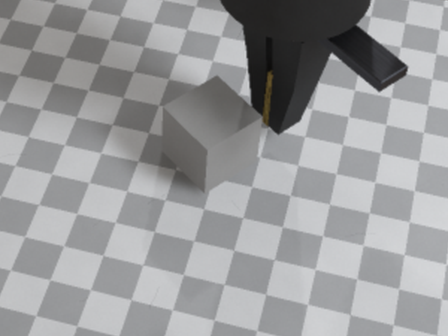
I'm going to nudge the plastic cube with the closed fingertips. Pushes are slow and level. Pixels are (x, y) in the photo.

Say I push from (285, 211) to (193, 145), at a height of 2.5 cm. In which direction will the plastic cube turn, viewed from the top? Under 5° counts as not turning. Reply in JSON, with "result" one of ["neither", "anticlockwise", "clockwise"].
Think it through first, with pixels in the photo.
In the photo, it goes mostly left.
The center of mass is at (210, 134). Projected to the push's height, it's at (211, 119).
The push's line passes below the center of mass.
Pushing left, below the center of mass, turns it clockwise.
Answer: {"result": "clockwise"}
